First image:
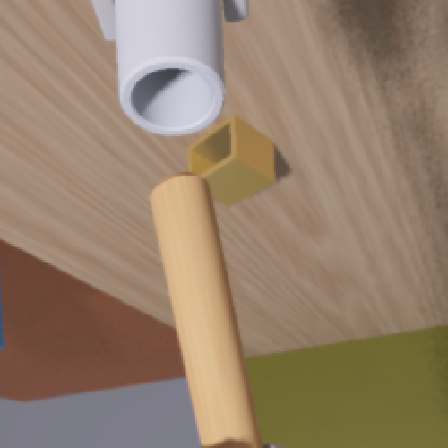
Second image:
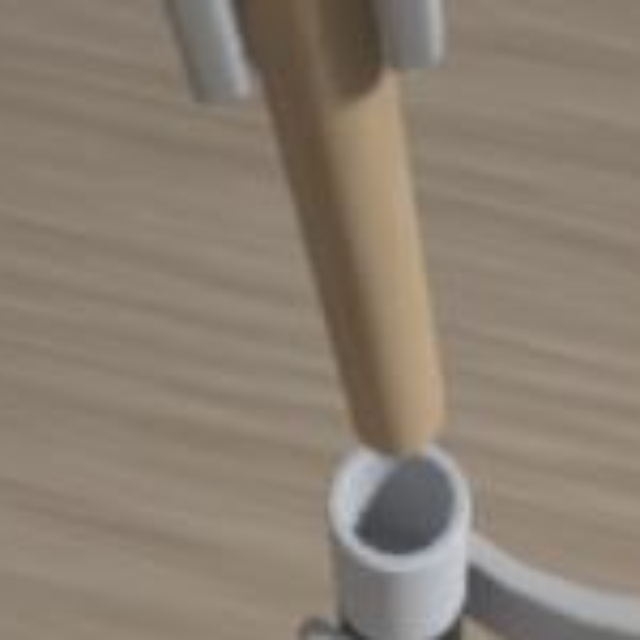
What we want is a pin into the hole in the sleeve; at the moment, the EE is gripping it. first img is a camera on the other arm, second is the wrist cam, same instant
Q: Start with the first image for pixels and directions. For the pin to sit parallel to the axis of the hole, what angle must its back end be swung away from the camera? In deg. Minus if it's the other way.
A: -1

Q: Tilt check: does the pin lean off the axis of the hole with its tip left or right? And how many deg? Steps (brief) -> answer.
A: Tip at [178, 185]
30 mm back along its center line: [220, 392]
If it were straight, that would be at [188, 396]
The difference has a component of 33.0 px right
At about 6.78 px/mm, that's 33.0 / 6.78 = 4.9 mm
Its back end leans asin(4.9 / 30) = 9° that way, so its tip points left
=> left, 9°
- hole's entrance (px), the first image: [173, 102]
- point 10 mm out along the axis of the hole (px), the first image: [176, 173]
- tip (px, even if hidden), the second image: [399, 419]
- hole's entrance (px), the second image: [397, 501]
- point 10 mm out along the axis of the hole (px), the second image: [395, 429]
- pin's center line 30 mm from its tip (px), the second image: [342, 148]
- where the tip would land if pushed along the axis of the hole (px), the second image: [402, 508]
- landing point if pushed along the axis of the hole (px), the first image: [174, 97]
